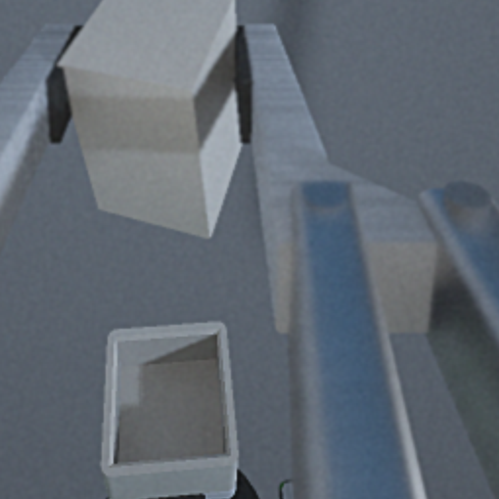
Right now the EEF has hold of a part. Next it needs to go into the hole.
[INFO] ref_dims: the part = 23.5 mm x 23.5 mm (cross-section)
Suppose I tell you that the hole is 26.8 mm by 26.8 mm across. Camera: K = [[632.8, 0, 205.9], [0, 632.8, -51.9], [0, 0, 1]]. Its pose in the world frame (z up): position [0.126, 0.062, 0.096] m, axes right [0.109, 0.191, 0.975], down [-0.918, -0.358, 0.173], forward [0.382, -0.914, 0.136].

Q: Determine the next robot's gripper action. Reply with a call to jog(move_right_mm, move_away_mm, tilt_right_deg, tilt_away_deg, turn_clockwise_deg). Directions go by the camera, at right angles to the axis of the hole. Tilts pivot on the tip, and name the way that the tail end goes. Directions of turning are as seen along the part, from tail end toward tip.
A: jog(-3.7, -12.8, 4, 0, -22)
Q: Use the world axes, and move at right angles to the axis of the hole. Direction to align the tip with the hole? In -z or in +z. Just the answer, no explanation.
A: -z
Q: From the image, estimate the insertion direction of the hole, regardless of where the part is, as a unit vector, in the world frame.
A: [-0.55, -0.81, 0.22]
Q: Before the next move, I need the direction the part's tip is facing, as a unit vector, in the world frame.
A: [-0.53, -0.79, 0.29]
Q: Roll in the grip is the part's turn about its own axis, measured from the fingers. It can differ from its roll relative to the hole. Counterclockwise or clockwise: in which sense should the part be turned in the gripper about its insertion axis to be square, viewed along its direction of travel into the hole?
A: Counterclockwise
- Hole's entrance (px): (168, 392)
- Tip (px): (173, 173)
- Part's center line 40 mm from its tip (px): (150, 29)
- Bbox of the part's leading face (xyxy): [98, 119, 243, 239]
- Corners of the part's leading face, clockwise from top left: (144, 119), (243, 141), (210, 239), (98, 209)
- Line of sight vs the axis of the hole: 21 degrees
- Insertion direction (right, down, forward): [0.00, 0.83, 0.56]
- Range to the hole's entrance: 19.5 cm
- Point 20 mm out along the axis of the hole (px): (166, 354)
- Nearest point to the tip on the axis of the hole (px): (158, 231)
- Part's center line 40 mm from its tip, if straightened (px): (168, 27)
